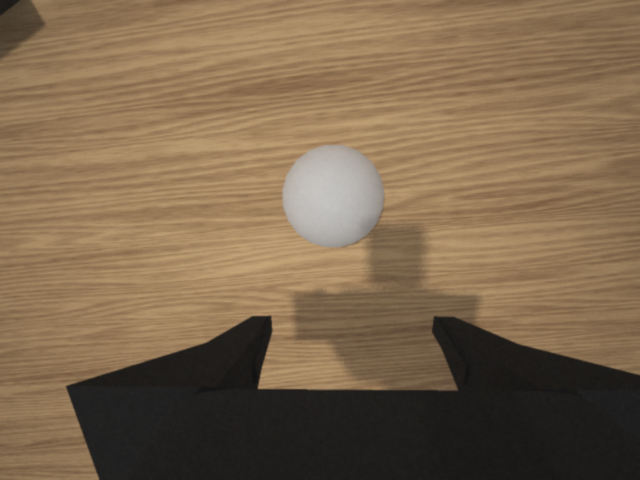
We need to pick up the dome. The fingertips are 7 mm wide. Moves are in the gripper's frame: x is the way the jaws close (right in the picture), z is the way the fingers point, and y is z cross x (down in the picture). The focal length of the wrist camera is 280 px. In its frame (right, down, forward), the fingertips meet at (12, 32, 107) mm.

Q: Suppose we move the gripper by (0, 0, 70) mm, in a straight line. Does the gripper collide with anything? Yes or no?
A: No

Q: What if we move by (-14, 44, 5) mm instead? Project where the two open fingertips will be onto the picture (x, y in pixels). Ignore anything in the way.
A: (247, 401) and (384, 402)

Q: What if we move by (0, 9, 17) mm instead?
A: (279, 319) and (415, 320)

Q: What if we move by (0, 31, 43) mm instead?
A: (288, 326) and (397, 326)
